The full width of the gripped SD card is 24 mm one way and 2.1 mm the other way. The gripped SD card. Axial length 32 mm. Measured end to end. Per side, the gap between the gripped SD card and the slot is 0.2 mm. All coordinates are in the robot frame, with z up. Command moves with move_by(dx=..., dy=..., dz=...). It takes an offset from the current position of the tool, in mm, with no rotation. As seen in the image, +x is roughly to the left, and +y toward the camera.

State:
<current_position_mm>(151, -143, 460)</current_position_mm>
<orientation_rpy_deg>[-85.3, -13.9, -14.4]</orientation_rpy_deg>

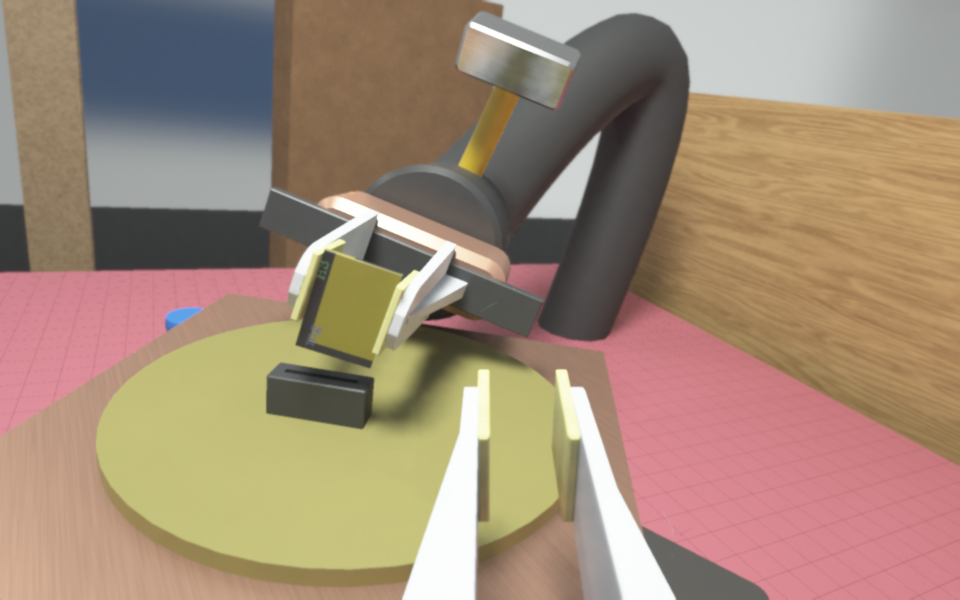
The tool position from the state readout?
(151, -143, 460)

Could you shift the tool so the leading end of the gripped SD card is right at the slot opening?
move_by(dx=4, dy=-8, dz=-11)
